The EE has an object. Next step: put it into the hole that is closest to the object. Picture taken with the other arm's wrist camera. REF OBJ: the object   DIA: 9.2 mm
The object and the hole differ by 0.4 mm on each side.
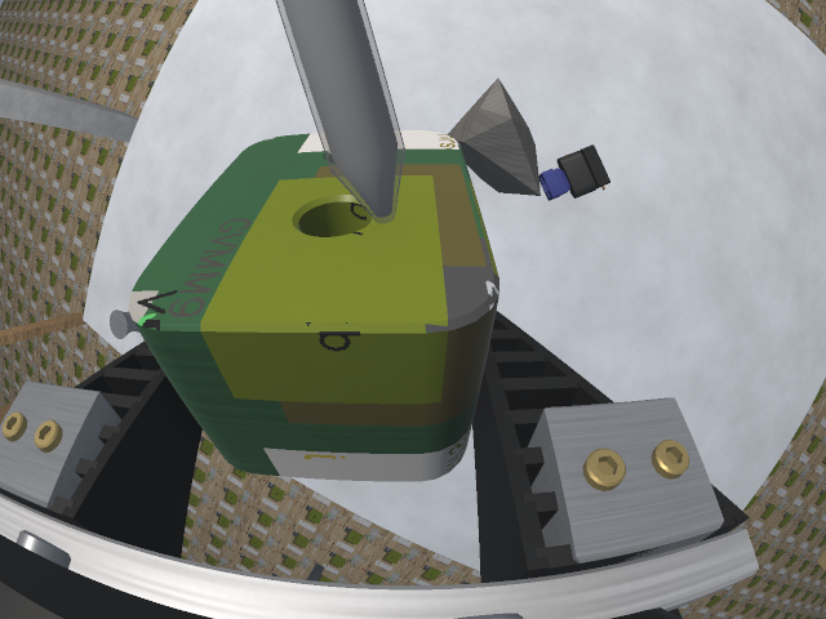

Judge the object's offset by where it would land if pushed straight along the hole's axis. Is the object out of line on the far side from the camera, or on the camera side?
On the camera side, 3.6 mm.

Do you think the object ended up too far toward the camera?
Yes

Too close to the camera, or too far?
Too close.

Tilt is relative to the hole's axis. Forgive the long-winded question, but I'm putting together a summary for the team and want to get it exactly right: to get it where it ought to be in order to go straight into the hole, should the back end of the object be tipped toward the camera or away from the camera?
Toward

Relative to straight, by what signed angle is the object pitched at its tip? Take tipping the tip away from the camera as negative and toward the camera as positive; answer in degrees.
+9°

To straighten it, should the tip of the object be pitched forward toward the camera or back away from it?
The tip should be pitched back away from the camera.

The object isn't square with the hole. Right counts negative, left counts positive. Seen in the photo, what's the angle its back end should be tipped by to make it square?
-13°

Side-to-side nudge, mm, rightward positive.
-6.6 mm
